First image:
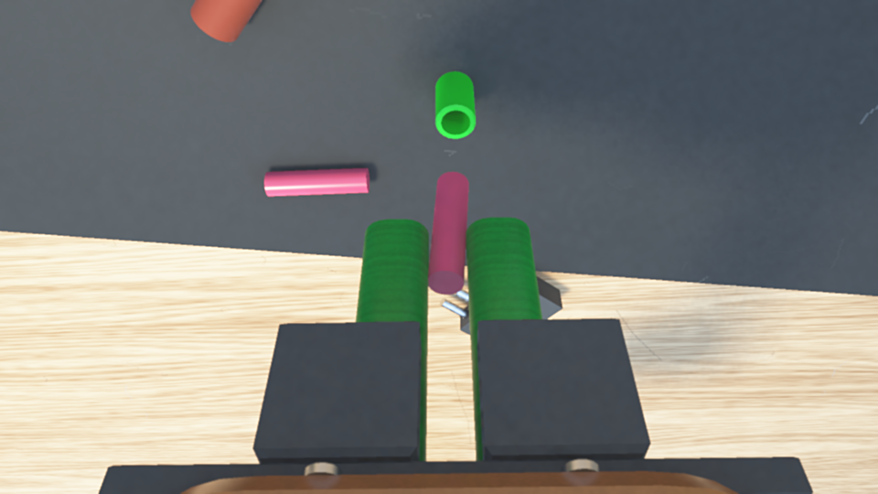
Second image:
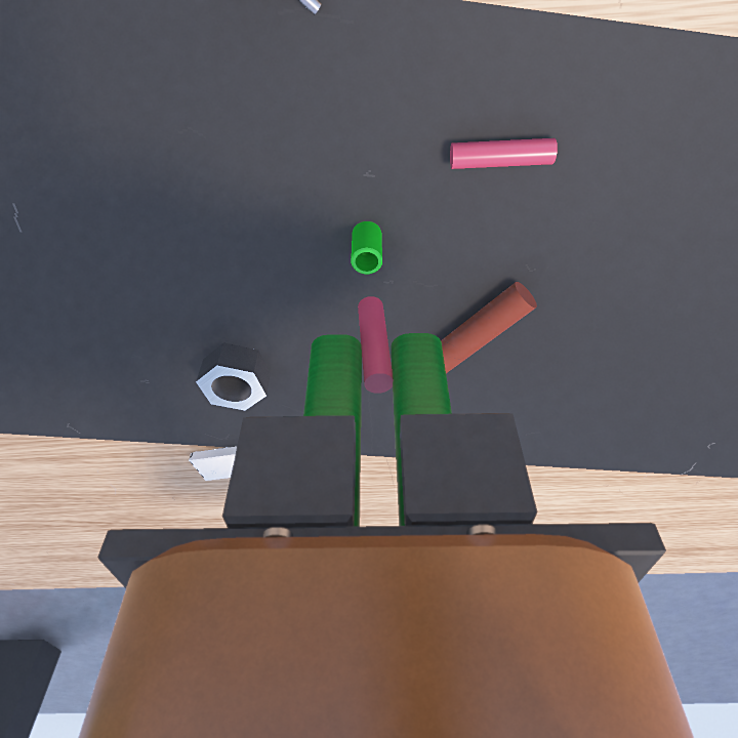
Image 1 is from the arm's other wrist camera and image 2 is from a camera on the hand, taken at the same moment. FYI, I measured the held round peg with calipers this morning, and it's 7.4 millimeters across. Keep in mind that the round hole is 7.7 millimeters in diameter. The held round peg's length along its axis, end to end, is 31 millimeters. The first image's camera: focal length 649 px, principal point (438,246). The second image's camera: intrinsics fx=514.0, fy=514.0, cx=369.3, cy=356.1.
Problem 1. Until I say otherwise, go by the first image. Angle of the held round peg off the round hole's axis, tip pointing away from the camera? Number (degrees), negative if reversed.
0
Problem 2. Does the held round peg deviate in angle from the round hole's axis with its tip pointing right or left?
right
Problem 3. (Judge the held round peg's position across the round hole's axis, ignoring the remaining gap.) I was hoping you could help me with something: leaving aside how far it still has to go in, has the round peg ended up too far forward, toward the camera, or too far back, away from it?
back
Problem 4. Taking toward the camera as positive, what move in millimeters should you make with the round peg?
1 mm
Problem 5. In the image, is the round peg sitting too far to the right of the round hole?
No
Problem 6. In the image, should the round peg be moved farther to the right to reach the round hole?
Yes
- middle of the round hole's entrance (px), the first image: (455,122)
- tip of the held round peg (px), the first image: (452,184)
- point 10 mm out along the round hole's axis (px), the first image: (456,146)
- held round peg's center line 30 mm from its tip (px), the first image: (445,280)
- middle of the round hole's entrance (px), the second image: (366,261)
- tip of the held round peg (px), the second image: (370,306)
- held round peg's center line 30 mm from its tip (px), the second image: (378,381)
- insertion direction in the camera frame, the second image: [0.00, -0.71, 0.71]
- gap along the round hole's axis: 24 mm
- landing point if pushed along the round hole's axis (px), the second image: (370,260)
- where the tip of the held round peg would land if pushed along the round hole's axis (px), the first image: (451,125)
